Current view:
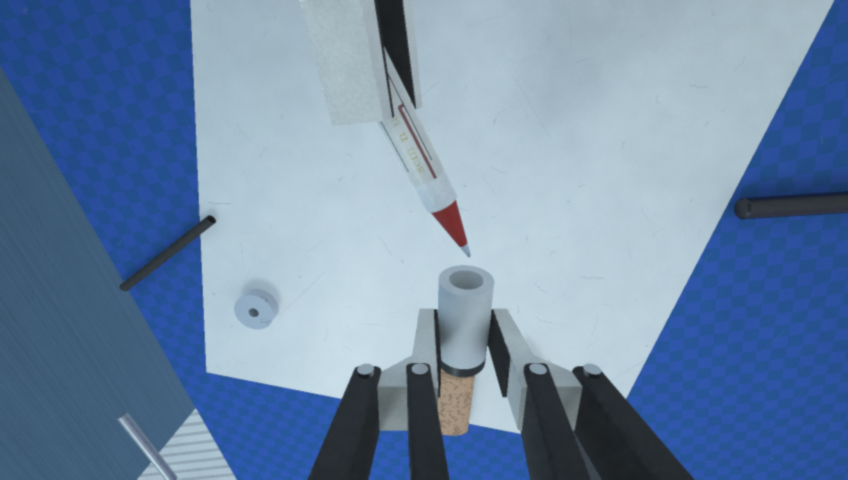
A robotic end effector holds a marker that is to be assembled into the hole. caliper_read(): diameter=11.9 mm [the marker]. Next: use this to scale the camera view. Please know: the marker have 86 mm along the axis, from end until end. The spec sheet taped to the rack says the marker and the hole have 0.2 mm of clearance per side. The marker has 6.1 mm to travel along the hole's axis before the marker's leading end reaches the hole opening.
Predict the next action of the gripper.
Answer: Swing the marker's rear end 26 deg to the right and 6 deg away from the viewer, pivoting on its leading end. Shift the marker 0.7 mm to the left and 5.8 mm toward the viewer. Then guide it straight in.
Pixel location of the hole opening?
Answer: (466, 279)
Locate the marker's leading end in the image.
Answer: (469, 256)
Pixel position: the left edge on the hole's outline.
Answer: (449, 278)
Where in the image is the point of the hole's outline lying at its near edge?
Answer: (465, 289)
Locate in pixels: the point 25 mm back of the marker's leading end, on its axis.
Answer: (439, 199)
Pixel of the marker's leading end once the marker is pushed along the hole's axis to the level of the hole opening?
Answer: (468, 271)
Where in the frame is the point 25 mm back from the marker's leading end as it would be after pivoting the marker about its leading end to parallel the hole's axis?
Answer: (474, 191)
